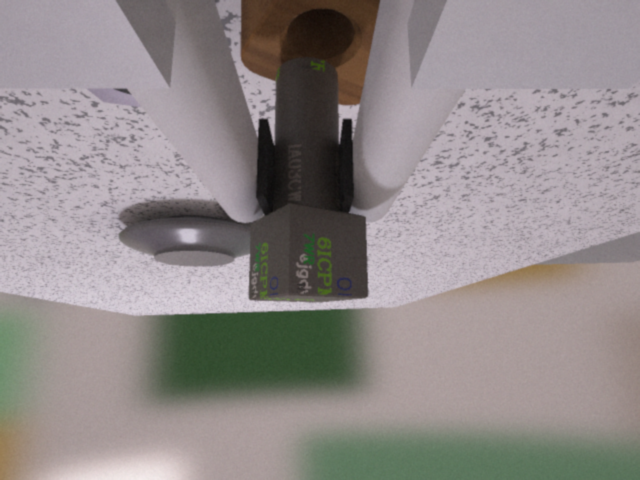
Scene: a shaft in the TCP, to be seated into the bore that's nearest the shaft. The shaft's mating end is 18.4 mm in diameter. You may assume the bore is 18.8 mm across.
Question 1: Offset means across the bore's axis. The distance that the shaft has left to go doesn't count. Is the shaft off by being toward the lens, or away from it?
Away from the lens, 8.9 mm.
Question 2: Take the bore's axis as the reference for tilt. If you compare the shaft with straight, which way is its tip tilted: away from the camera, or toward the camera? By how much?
Toward the camera, 2 degrees
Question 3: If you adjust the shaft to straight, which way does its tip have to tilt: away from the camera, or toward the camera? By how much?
Away from the camera, 2 degrees
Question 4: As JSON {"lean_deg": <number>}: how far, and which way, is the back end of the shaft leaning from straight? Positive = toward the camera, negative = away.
{"lean_deg": -2}
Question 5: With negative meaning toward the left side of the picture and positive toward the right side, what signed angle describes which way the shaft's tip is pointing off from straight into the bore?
+2°
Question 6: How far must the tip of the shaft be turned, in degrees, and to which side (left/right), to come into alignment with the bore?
2 degrees, left
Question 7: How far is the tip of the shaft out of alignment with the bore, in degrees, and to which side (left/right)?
2 degrees, right
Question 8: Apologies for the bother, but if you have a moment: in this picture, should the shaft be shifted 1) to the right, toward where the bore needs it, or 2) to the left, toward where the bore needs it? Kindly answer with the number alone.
1
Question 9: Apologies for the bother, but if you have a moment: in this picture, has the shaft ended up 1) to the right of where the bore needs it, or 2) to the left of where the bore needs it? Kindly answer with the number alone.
2
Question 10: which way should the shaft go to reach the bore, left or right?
right
